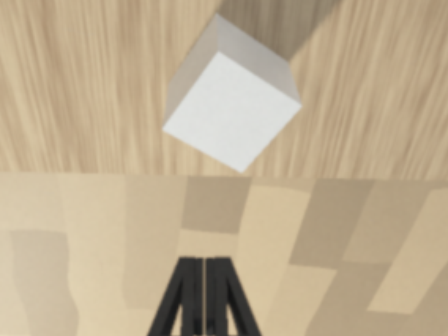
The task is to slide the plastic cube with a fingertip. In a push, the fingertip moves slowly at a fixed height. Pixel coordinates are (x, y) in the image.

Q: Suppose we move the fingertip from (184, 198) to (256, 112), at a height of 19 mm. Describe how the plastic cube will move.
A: It slides, and turns counterclockwise by about 40° (seen from above).
